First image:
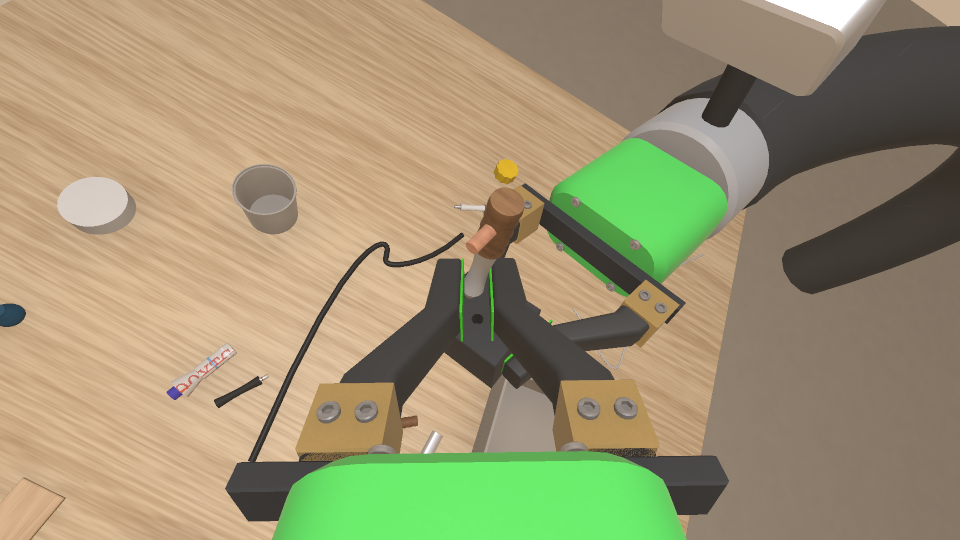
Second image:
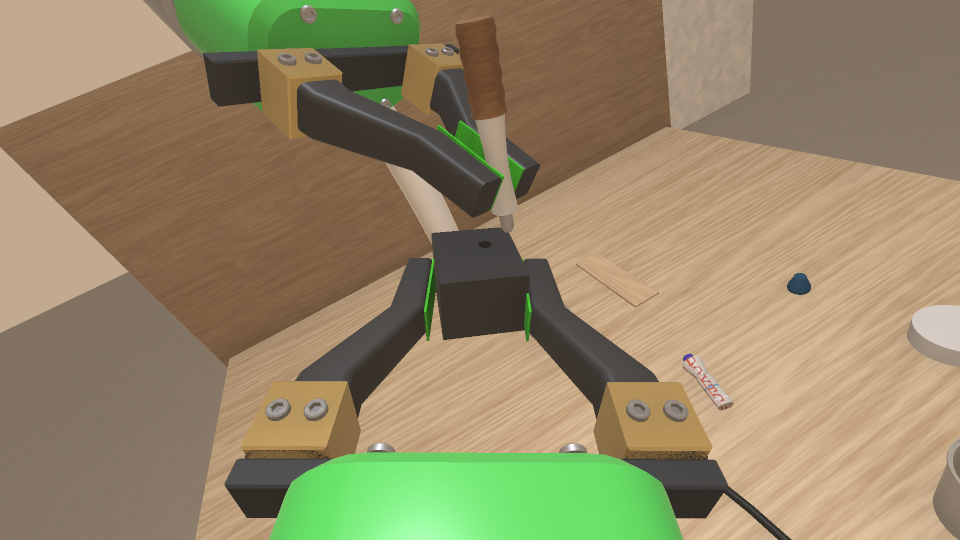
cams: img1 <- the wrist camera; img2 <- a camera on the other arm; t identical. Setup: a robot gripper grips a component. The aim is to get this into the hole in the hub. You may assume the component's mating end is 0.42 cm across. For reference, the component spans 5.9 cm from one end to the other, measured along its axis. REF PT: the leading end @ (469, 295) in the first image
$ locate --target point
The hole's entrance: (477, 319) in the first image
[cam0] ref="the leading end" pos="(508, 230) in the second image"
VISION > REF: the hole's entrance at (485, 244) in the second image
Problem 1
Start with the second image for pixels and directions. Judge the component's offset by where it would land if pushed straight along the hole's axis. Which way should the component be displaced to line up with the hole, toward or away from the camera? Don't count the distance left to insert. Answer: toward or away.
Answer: away
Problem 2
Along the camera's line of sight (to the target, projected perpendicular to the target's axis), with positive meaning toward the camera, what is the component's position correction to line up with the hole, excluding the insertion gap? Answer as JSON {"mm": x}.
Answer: {"mm": -1.7}
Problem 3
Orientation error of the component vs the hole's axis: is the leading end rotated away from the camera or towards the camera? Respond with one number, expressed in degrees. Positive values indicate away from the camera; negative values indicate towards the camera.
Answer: 2
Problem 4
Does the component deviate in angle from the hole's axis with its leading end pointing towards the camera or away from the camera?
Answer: away
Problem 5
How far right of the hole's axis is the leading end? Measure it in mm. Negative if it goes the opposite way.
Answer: 7.4
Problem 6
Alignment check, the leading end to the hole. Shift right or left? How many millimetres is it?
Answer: 7.4 mm left
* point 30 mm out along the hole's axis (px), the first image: (481, 275)
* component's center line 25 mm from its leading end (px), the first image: (482, 263)
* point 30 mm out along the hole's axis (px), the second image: (485, 155)
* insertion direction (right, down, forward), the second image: [0.00, 0.83, 0.56]
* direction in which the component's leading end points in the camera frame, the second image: [0.18, 0.80, 0.58]
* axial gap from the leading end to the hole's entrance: 6.4 mm
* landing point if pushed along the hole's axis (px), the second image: (507, 247)
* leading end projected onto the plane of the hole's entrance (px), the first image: (468, 303)
